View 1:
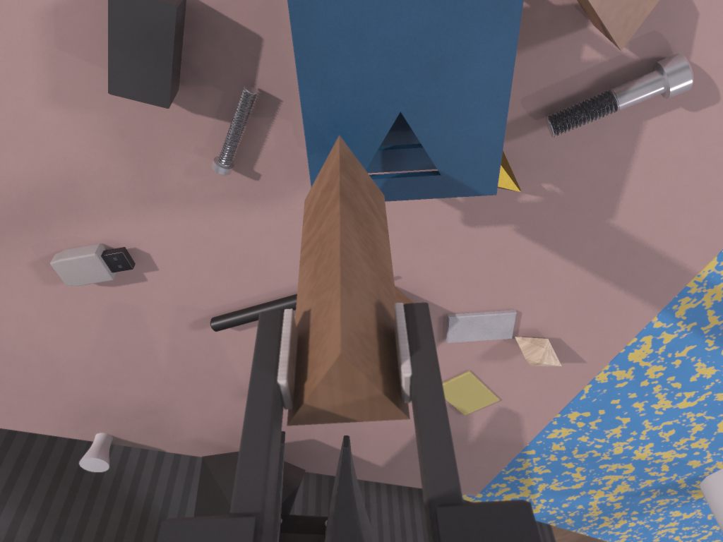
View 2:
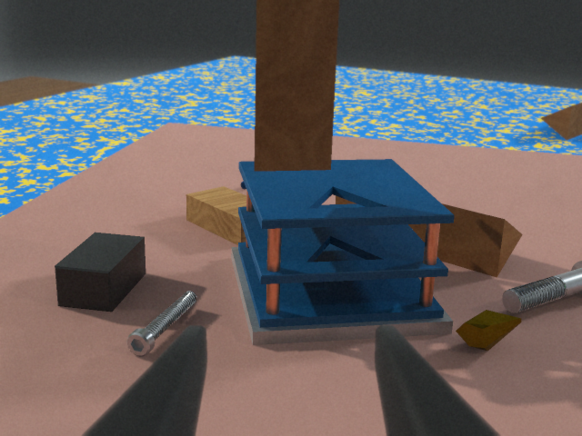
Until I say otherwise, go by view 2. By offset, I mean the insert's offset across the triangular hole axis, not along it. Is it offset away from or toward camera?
Toward

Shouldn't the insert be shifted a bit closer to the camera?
No

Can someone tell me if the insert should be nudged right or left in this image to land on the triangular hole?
It should be nudged right.

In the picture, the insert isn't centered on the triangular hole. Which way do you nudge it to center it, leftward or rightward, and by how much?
Rightward, 20.7 mm

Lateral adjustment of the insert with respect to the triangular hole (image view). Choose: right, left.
Right
